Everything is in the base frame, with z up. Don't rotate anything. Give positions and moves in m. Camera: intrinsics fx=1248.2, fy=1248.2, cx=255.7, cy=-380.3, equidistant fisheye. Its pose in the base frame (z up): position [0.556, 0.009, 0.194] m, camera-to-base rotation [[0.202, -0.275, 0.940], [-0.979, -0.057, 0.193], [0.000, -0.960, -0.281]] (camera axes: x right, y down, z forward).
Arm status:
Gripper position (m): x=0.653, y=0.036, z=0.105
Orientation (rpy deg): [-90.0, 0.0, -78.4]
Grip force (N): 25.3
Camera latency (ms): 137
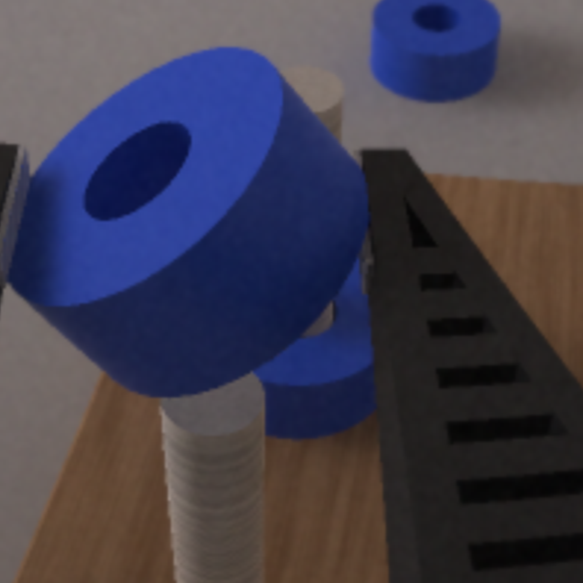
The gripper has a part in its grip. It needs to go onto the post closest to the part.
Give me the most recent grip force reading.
25.3 N

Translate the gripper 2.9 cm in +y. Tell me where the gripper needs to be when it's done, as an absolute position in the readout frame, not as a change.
x=0.653, y=0.065, z=0.105

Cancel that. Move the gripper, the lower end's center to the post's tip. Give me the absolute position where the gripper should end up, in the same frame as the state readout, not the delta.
x=0.650, y=0.037, z=0.086
